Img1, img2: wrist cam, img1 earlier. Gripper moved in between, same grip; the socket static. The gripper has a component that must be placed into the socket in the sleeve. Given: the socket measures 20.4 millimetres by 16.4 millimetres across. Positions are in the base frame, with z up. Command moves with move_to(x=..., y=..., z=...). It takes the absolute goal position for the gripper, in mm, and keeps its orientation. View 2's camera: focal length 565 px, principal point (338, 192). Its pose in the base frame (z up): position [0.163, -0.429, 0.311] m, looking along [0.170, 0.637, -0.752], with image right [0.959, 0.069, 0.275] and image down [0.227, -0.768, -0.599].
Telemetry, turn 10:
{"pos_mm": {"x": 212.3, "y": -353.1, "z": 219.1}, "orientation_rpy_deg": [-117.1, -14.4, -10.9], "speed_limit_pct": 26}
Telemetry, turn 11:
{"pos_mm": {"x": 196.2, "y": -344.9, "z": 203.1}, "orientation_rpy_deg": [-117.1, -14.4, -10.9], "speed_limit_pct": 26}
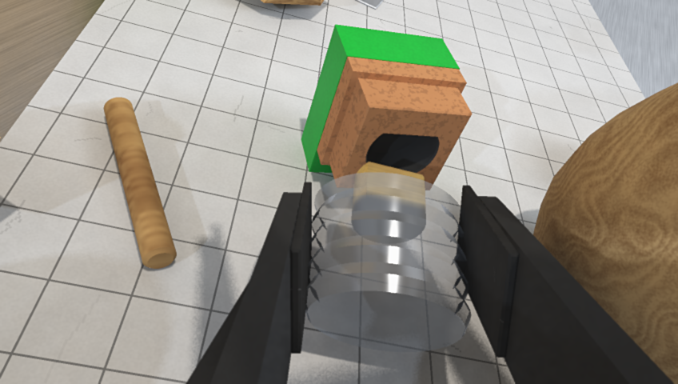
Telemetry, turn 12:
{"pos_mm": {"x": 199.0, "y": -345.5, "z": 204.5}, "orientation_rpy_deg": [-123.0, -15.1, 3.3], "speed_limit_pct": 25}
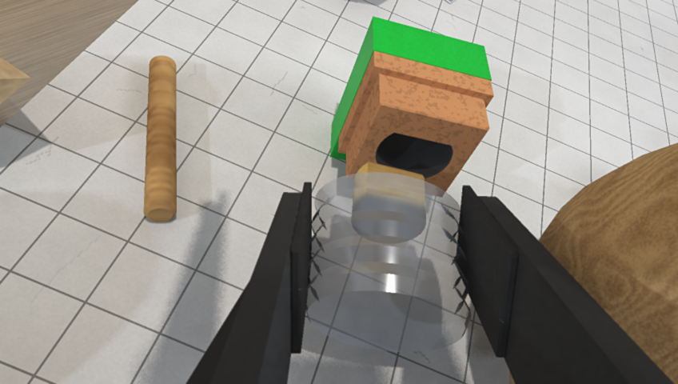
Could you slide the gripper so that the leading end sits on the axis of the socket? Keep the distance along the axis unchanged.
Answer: move_to(x=206.9, y=-345.2, z=203.5)
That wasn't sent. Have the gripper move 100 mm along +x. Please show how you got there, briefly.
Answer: Now at {"x": 199.0, "y": -345.5, "z": 204.5}
Move by {"x": 100.0, "y": 0.0, "z": 0.0}
x: 199.0 + 100.0 = 299.0
y: -345.5 + 0.0 = -345.5
z: 204.5 + 0.0 = 204.5
So: move_to(x=299.0, y=-345.5, z=204.5)
